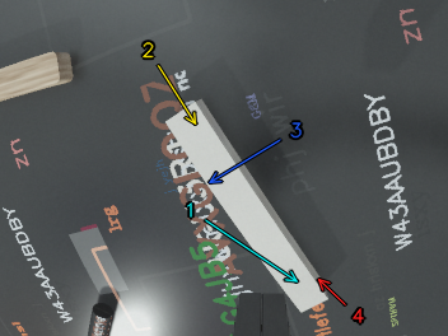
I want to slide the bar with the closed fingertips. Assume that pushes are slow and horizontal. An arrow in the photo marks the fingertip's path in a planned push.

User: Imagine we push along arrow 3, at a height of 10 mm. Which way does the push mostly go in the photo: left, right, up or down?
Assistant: left

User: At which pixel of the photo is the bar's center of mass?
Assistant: (253, 214)

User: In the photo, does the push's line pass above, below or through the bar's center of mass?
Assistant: Above it

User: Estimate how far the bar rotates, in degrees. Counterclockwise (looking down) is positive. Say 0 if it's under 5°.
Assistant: 25
